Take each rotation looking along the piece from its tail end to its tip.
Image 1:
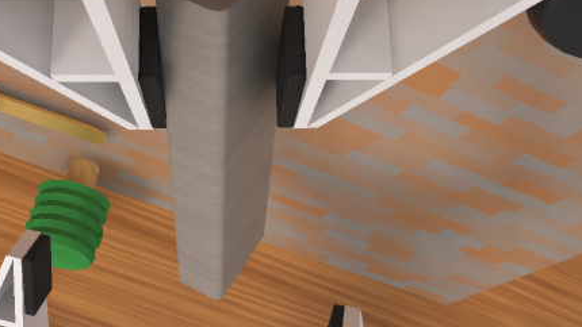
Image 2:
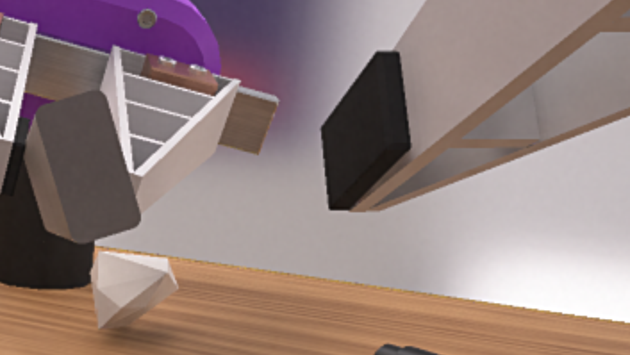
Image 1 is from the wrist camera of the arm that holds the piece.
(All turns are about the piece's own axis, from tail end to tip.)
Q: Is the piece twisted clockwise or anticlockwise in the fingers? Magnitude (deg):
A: 31 degrees clockwise
